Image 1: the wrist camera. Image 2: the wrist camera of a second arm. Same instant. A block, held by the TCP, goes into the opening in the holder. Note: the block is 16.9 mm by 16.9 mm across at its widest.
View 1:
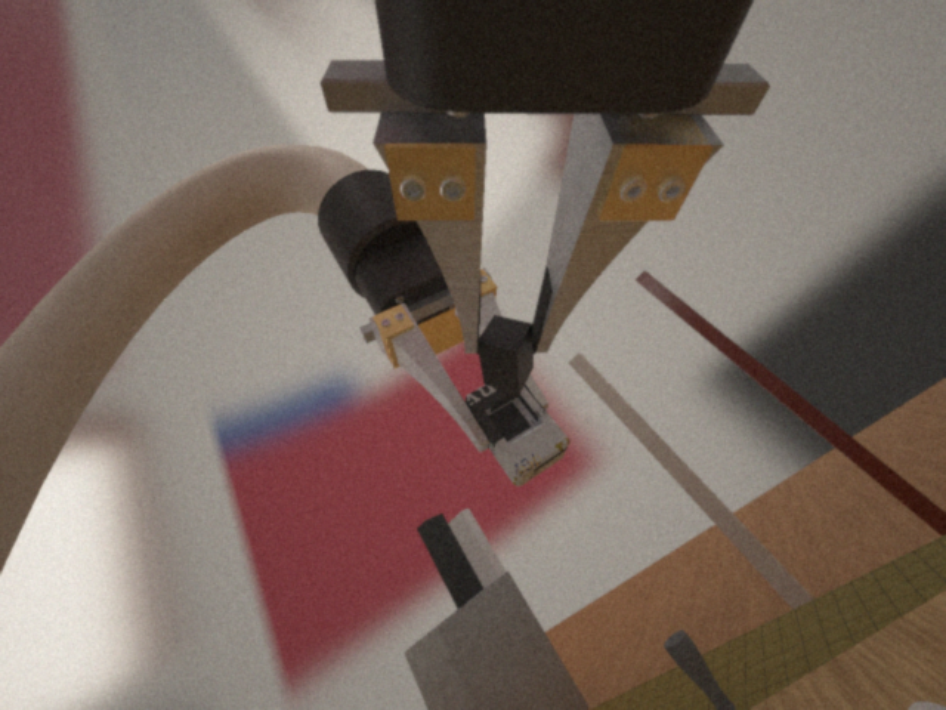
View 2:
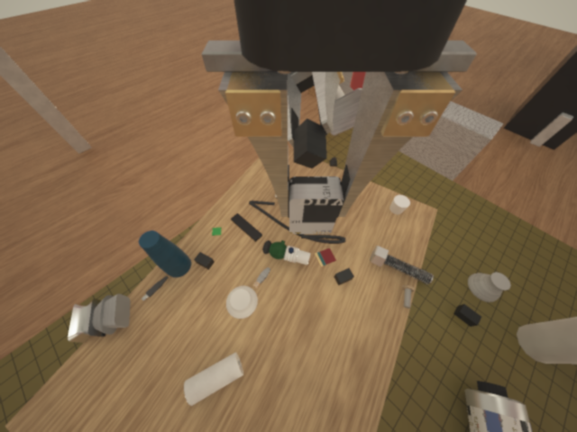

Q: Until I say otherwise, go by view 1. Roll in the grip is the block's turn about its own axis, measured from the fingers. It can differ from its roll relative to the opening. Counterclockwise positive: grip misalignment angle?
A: -28°

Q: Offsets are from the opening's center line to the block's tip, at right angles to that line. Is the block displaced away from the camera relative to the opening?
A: Yes

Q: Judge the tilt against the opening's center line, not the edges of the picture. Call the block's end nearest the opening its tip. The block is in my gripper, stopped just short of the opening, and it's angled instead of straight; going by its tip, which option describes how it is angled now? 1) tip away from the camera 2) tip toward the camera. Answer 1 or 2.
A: 2

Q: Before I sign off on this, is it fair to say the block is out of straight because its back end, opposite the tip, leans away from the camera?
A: Yes

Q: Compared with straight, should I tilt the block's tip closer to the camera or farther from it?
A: Farther from the camera.

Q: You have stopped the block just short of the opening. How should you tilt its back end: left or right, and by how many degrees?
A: Right, 8°

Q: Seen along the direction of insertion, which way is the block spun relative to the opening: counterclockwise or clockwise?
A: It's spun counterclockwise.

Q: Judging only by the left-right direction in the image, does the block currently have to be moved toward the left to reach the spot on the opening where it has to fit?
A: No
